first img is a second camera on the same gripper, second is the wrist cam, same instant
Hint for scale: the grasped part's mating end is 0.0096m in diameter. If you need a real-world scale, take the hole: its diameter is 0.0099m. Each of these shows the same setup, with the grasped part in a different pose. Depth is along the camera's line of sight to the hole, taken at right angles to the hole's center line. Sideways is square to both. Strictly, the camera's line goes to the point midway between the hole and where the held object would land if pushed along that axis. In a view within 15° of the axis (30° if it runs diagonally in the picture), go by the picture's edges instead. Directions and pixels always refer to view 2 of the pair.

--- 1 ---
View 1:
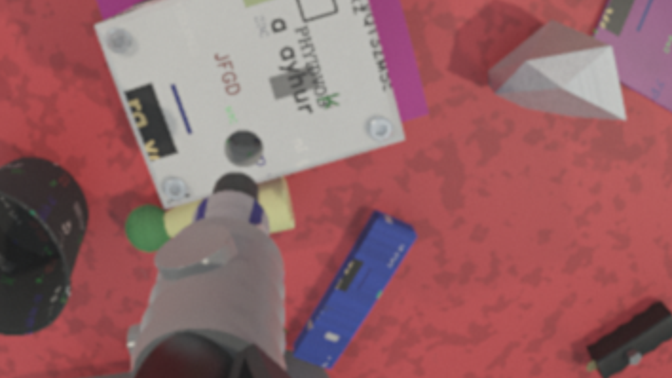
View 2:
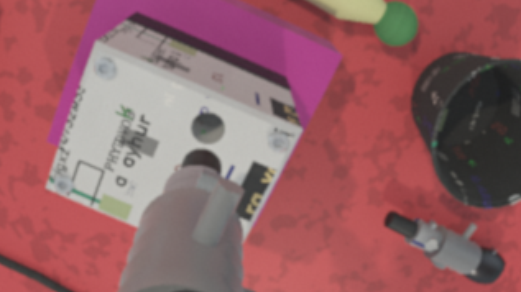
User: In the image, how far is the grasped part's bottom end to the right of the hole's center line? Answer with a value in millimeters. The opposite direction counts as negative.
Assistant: 0
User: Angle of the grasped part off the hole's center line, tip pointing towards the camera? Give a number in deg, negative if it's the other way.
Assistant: 0
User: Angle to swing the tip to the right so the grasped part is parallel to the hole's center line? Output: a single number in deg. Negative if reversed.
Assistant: 0
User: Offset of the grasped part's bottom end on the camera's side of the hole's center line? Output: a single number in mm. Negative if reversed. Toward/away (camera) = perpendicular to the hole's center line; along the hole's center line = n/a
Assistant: 0
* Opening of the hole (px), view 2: (208, 128)
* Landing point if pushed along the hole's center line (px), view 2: (208, 128)

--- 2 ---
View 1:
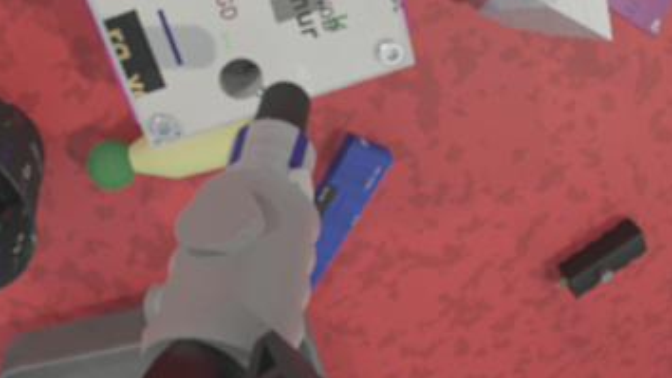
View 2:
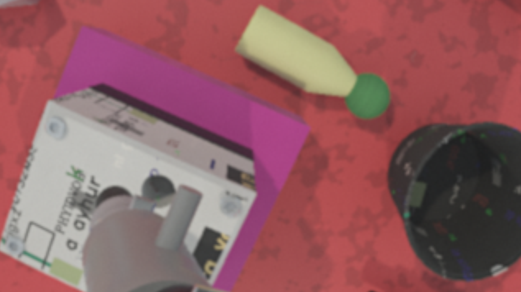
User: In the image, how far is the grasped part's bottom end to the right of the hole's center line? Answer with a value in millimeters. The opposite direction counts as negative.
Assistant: -7
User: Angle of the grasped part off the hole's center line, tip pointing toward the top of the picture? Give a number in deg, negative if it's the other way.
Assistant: +2
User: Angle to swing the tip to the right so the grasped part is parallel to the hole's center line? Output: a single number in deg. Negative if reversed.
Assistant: +19
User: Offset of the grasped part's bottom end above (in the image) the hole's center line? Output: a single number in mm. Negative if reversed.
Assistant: +3
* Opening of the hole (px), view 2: (158, 191)
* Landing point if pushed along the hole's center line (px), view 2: (131, 182)

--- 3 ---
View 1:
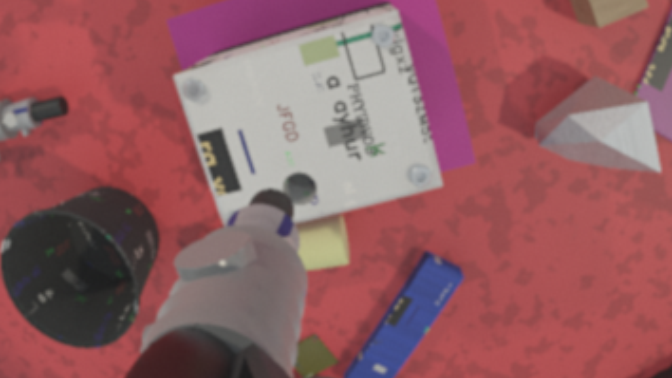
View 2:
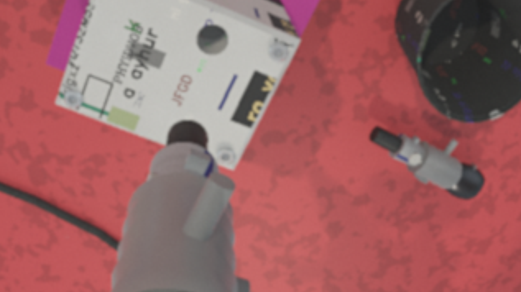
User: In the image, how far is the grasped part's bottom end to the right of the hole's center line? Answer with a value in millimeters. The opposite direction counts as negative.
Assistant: -6
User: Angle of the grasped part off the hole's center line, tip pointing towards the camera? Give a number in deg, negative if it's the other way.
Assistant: -1
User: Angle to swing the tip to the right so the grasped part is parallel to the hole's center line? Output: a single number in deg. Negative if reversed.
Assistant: -1
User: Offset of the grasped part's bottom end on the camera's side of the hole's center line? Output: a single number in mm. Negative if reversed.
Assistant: -10
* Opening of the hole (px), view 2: (212, 39)
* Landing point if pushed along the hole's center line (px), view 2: (193, 68)

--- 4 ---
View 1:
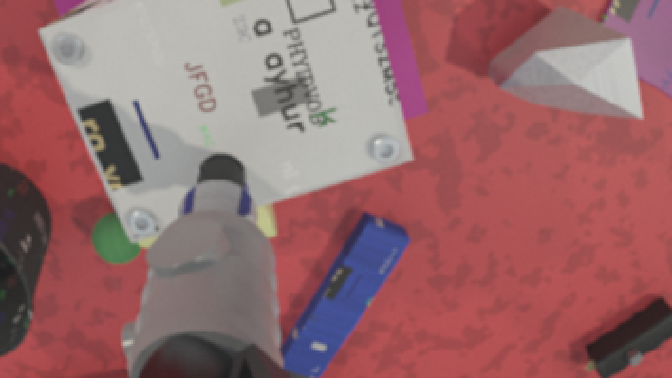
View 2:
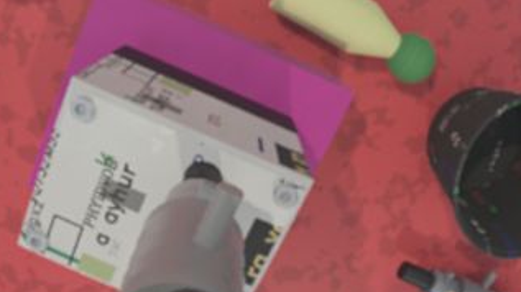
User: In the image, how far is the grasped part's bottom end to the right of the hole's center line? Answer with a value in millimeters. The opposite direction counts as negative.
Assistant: 0
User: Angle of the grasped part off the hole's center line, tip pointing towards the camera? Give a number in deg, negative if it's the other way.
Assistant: 0
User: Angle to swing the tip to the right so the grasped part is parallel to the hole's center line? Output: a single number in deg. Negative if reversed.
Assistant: 0
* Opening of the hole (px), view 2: (202, 180)
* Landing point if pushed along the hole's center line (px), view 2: (203, 180)

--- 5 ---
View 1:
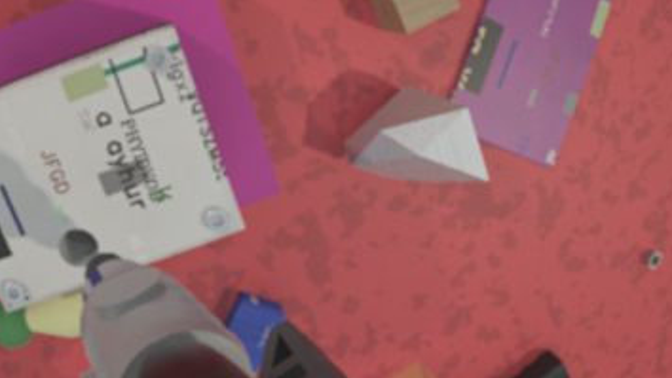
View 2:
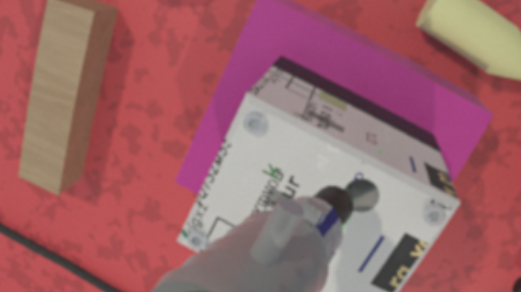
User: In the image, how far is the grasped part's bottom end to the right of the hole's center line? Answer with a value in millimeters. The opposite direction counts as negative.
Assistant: -6
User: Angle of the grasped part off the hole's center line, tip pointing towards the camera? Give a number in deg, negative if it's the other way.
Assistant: -4
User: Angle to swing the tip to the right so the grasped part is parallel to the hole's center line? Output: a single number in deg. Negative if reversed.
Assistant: -15
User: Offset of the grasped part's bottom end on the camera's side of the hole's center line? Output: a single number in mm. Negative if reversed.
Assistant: +5
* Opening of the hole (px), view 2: (361, 195)
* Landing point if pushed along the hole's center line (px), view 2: (338, 177)

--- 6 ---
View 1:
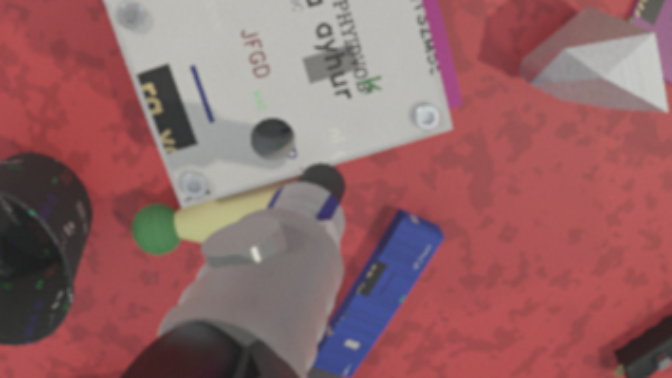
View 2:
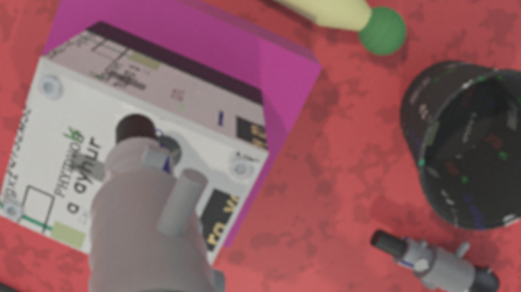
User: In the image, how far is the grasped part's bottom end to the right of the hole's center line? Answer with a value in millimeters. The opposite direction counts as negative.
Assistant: -8
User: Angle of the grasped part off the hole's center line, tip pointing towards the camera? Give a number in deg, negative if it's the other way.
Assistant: +3
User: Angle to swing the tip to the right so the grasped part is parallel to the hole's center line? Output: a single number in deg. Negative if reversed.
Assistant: +15
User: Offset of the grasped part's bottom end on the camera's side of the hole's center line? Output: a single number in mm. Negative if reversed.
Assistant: +8
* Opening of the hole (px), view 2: (163, 152)
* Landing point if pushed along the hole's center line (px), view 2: (144, 113)
